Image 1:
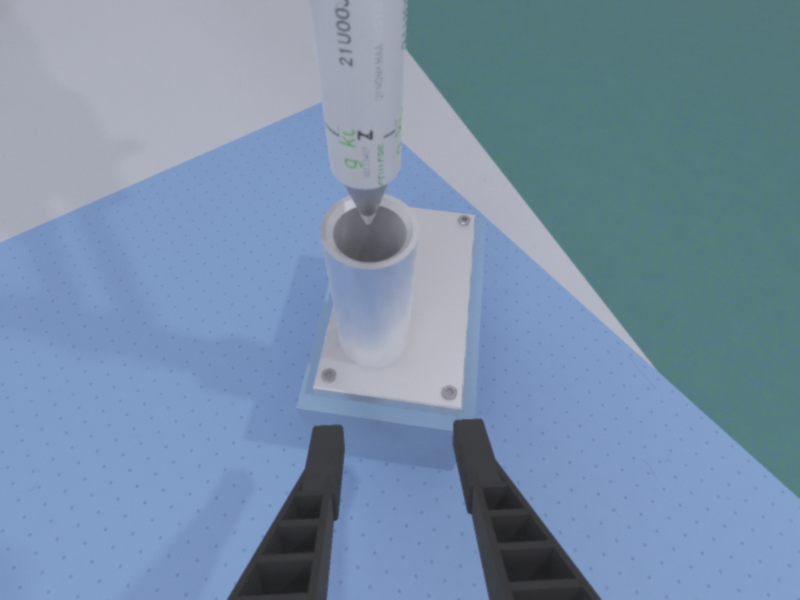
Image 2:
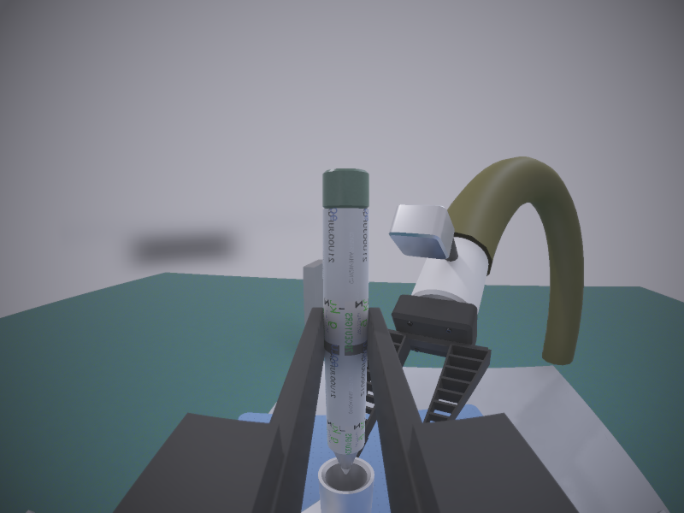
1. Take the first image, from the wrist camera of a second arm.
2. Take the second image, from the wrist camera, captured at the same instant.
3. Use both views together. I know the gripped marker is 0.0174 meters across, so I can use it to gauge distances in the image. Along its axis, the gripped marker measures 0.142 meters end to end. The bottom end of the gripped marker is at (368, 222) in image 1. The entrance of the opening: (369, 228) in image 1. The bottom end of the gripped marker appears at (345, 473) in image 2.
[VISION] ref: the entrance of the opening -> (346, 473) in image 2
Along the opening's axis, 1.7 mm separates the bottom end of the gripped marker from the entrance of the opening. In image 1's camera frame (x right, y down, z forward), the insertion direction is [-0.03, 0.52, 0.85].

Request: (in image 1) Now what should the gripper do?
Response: It's lined up and straight, so push it straight in.
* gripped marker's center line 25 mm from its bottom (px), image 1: (365, 154)
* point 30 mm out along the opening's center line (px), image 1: (366, 146)
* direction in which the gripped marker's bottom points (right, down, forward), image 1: [-0.03, 0.52, 0.85]
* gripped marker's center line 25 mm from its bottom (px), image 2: (345, 438)
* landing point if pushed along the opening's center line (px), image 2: (345, 475)
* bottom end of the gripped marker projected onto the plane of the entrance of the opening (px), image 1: (368, 226)

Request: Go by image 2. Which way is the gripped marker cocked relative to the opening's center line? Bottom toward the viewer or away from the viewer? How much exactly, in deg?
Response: 0°
